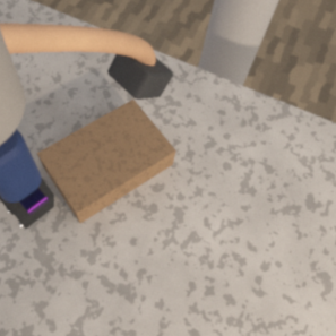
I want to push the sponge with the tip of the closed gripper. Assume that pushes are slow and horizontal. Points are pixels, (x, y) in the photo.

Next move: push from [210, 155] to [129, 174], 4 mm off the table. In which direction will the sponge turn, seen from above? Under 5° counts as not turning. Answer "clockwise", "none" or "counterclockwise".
clockwise
